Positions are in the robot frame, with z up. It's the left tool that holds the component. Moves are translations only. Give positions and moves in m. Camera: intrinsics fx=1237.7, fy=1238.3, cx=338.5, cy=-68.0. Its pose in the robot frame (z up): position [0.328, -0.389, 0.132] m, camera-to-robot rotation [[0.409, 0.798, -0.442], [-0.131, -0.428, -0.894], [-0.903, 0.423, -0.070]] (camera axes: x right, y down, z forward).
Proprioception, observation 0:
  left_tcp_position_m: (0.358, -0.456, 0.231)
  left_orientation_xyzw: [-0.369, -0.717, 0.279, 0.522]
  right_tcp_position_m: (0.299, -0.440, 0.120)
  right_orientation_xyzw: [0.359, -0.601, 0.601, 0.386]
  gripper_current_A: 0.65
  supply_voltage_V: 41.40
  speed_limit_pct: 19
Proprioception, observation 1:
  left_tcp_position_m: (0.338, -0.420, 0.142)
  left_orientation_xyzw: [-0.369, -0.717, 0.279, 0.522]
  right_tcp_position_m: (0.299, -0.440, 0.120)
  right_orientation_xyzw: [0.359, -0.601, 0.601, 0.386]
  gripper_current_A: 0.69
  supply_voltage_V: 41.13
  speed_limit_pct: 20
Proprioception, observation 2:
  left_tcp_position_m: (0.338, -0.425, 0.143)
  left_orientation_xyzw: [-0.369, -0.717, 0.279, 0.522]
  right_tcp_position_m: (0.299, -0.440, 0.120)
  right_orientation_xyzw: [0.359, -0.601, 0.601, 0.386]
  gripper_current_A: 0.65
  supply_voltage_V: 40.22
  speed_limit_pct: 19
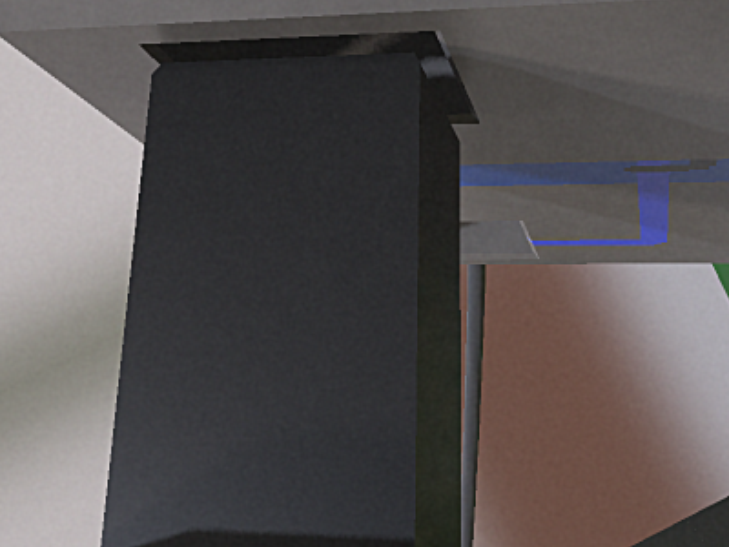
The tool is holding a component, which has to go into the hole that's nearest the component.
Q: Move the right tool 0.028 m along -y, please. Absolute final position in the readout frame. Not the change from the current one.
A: (0.299, -0.468, 0.120)

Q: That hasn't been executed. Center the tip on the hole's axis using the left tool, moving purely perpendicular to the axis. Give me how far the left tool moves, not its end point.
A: (0.000, 0.000, 0.000)

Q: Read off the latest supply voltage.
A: 40.22 V

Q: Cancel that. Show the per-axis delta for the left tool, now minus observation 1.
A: (0.000, -0.005, 0.001)
